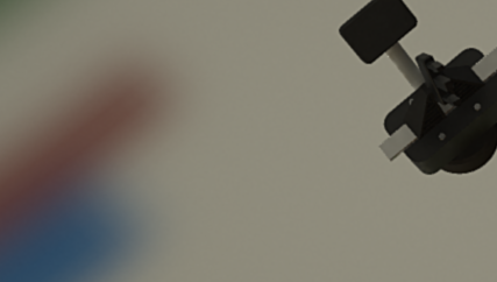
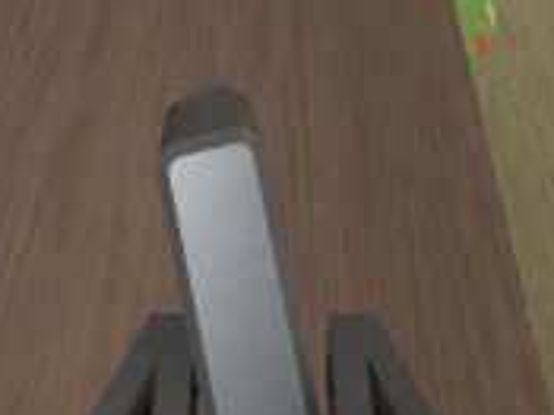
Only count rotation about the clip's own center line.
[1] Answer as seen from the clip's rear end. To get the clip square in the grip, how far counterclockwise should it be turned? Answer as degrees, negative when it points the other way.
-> -12
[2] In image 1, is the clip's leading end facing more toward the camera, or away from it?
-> Toward
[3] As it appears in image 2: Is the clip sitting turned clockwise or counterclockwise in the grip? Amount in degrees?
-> Counterclockwise, 12°
